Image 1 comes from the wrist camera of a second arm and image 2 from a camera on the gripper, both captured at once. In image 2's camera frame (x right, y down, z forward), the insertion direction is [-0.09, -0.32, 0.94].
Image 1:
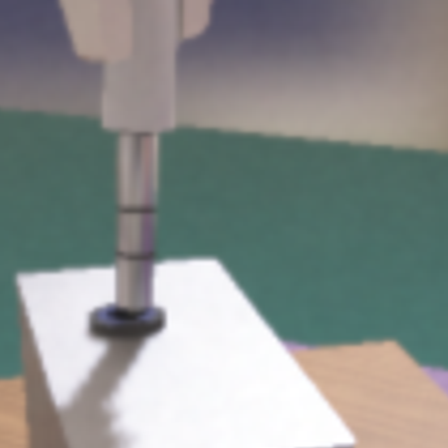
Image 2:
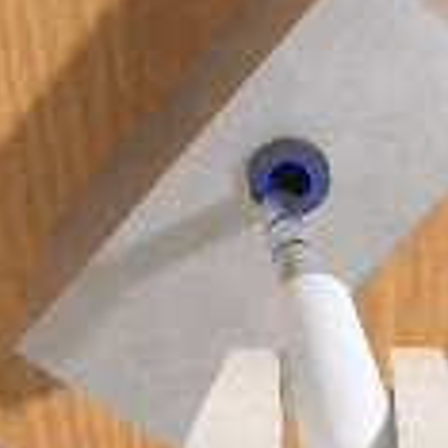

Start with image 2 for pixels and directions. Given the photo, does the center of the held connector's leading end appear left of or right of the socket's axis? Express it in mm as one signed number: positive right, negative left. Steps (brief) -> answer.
Leading end at (278, 205), socket at (289, 181)
Gap along the axis ≈ 1.8 mm
Pushed straight in, it lands at (278, 200)
Its miss has a component of 12.6 px left
Scale that way ≈ 6.33 px/mm
Offset = 12.6 / 6.33 = 2.0 mm
=> -2.0
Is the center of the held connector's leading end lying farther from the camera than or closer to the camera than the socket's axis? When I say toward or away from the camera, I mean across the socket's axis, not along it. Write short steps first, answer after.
Image 2: leading end at (278, 205), socket at (289, 181)
Image 1: leading end at (134, 309), socket at (126, 313)
Let g be the gap along the axis, d the offset away from image 2's camera, and s the offset to the right in image 2
s ≈ -2.0 mm
In image 2 it looks 3.6 mm out along the axis: 0.46 g + 0.89 d + 0.01 s = 3.6
In image 1 it looks 0.6 mm out along the axis: 0.95 g - 0.19 d + 0.25 s = 0.6
Solving: g = 1.8 mm, d = 3.1 mm
=> farther
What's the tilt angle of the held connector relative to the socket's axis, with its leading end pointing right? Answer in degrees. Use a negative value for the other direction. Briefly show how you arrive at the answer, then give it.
Leading end at (278, 205)
50 mm back along its center line: (336, 398)
If it were straight, that would be at (295, 403)
The difference has a component of 41.8 px right
At about 8.36 px/mm, that's 41.8 / 8.36 = 5.0 mm
Its tail end leans asin(5.0 / 50) = 6° that way, so its leading end points left
=> -6
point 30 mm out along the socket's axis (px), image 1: (118, 136)
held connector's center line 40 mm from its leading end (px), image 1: (139, 64)
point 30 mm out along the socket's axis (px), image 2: (299, 283)
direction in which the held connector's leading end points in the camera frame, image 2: [-0.19, -0.31, 0.93]
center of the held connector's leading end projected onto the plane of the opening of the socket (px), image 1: (134, 320)
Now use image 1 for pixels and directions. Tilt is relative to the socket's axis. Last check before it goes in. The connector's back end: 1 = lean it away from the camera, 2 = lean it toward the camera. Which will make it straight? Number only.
2
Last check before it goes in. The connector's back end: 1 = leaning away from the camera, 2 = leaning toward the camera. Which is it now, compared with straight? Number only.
1
